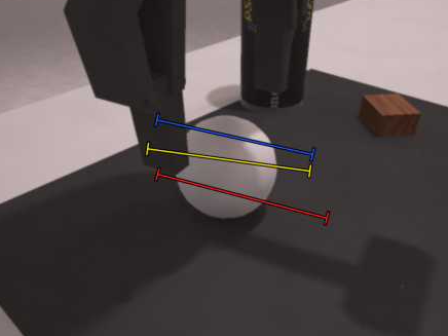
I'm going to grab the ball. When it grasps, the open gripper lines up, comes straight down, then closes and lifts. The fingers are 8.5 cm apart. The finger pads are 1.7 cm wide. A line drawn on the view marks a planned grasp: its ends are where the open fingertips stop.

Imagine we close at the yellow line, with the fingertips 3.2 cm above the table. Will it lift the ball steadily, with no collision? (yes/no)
yes
